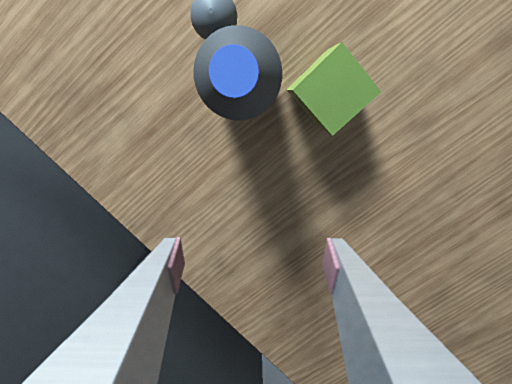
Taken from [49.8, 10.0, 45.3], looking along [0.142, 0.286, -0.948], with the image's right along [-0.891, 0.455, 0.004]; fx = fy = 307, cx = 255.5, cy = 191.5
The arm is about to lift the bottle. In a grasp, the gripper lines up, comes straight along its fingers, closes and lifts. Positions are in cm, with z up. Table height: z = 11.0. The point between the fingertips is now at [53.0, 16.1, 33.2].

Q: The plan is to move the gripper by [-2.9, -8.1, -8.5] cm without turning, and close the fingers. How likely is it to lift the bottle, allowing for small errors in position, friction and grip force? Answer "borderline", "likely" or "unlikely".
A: likely
